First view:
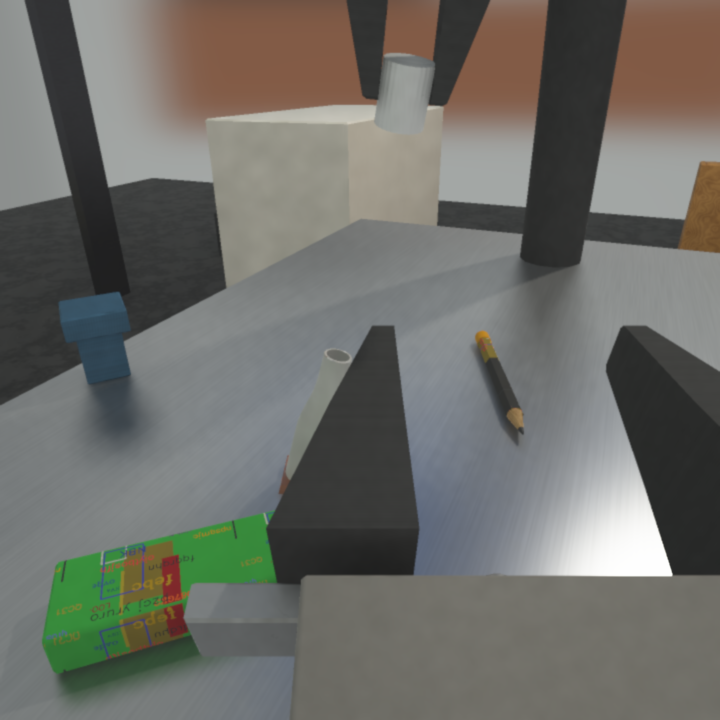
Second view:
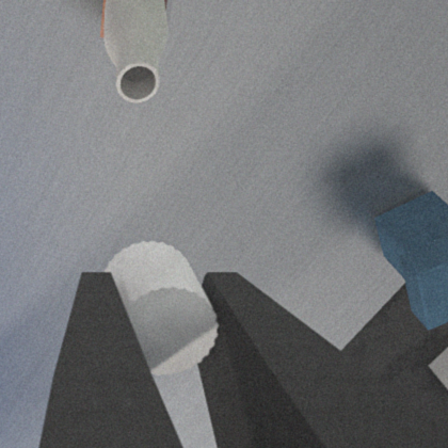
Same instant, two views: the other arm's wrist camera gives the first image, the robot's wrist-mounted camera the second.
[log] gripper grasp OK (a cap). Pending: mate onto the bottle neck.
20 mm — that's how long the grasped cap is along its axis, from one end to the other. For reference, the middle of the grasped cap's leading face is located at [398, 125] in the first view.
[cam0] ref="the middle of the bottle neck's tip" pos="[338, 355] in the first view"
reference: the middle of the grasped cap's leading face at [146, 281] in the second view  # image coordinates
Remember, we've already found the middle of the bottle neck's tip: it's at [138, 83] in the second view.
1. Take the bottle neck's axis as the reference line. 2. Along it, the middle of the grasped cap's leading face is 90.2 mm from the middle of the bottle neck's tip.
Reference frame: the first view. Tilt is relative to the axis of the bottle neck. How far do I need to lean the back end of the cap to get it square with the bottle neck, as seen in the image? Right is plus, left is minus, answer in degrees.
5°
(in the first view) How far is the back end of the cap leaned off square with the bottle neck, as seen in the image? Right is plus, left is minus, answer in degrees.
-5°
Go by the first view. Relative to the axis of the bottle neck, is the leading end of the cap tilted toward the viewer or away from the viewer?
Away
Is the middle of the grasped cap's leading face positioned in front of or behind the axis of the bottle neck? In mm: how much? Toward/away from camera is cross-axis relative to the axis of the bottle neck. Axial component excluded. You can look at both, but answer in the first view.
Behind, 1.1 mm
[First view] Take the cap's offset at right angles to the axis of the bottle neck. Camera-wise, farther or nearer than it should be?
Farther
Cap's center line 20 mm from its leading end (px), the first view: [409, 61]
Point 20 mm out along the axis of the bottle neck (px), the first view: [349, 311]
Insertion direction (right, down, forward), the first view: [-0.25, 0.86, 0.45]
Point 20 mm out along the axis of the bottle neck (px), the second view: [139, 114]
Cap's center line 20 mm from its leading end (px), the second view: [165, 331]
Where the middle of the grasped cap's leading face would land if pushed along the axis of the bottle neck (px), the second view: [137, 86]
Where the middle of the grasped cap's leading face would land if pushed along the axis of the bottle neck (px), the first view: [338, 354]
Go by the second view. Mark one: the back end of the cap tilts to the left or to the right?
right
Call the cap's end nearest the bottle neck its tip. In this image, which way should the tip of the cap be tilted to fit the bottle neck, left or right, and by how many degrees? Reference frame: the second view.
Right, 8 degrees
